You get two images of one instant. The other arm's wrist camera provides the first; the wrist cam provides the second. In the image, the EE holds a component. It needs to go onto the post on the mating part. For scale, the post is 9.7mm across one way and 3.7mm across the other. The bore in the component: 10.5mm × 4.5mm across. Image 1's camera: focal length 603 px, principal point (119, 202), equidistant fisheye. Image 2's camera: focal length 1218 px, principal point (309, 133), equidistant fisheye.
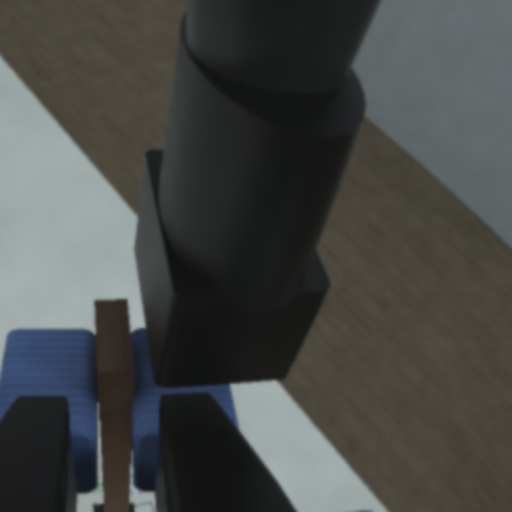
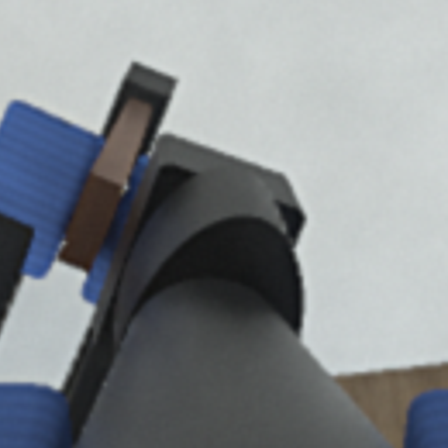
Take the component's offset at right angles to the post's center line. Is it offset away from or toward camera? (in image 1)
Away

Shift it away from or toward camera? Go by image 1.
Toward

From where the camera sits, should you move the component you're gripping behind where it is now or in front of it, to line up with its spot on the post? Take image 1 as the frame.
In front

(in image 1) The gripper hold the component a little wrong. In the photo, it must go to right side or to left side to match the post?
Left side

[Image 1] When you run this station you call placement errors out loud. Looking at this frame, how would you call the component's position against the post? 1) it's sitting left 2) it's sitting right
2

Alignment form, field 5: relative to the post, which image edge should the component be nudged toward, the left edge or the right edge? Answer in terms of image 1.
Left edge

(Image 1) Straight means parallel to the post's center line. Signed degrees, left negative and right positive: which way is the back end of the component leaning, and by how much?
+4.0°

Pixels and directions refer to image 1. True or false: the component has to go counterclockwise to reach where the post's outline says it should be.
False.
